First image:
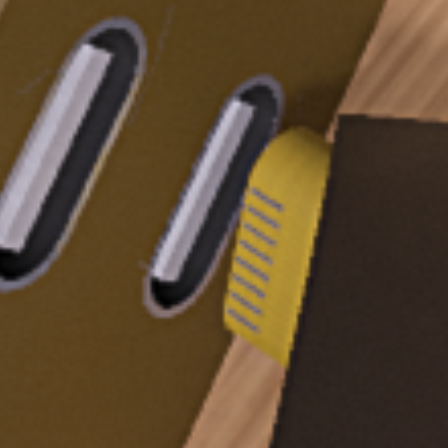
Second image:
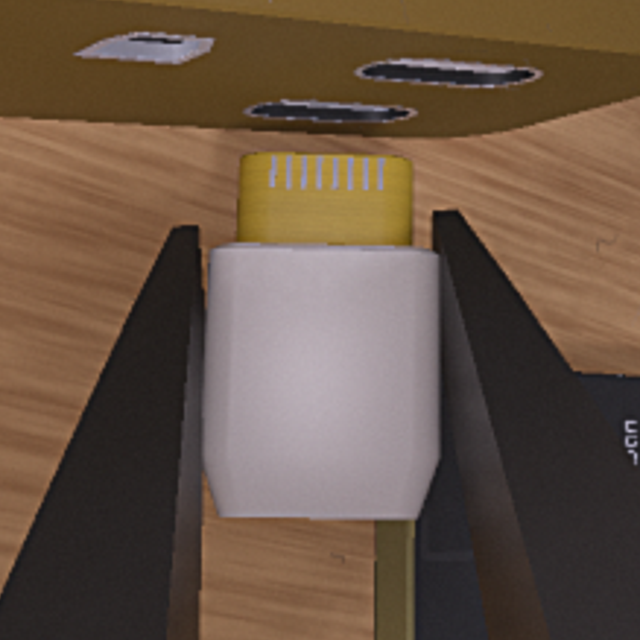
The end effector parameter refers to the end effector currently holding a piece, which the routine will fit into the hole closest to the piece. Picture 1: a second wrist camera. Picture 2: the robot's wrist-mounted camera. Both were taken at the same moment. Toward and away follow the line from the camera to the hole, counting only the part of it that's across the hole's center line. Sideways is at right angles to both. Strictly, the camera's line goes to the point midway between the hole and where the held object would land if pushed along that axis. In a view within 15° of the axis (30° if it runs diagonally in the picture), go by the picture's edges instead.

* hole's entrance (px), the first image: (215,196)
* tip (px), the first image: (267,228)
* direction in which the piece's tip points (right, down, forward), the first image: [-0.79, -0.40, 0.47]
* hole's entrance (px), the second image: (332,112)
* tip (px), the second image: (327,160)
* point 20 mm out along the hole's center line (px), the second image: (341,292)
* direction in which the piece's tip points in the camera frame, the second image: [0.01, -0.95, 0.32]
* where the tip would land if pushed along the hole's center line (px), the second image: (324,113)
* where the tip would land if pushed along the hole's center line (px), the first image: (217,203)

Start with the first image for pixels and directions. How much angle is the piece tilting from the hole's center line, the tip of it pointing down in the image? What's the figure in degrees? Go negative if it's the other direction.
-5

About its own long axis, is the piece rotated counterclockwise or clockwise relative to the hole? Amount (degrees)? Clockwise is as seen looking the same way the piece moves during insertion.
32° counterclockwise

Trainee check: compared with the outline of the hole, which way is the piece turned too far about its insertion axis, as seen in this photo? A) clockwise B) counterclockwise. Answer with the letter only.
B

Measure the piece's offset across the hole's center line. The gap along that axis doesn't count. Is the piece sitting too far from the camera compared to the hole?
Yes

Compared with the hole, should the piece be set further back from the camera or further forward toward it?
Further forward

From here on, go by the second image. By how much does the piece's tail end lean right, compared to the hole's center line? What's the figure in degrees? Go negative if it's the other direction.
-4
